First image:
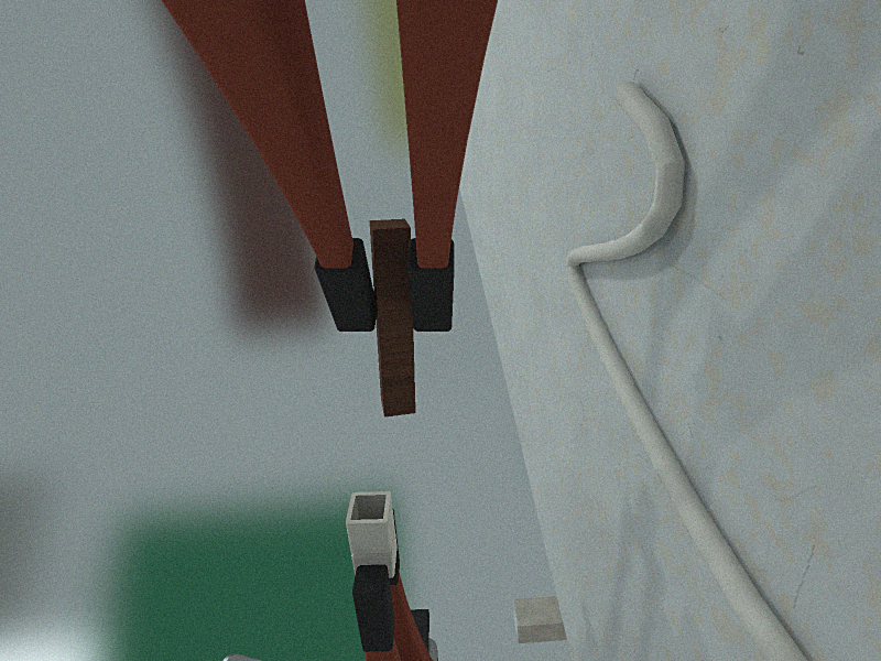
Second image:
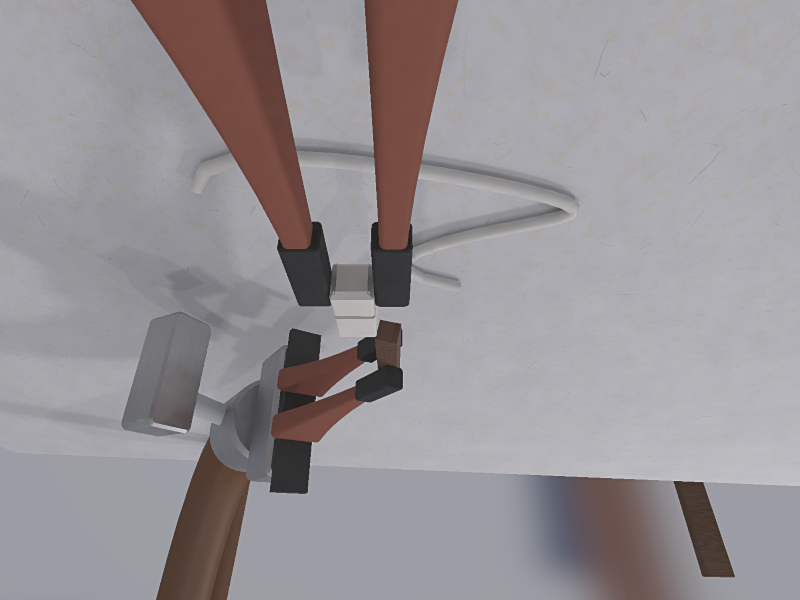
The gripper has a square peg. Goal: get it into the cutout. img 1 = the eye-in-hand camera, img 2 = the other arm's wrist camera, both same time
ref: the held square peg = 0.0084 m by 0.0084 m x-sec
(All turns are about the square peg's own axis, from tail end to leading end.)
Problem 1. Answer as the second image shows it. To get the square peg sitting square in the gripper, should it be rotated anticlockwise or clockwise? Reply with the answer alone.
Anticlockwise

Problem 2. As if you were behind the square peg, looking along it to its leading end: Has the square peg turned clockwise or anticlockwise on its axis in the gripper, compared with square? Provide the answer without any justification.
Anticlockwise

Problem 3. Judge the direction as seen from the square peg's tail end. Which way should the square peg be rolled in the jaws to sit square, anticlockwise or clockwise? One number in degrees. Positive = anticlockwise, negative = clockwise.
-12

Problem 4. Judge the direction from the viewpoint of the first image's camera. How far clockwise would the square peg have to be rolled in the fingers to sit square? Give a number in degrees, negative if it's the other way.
12
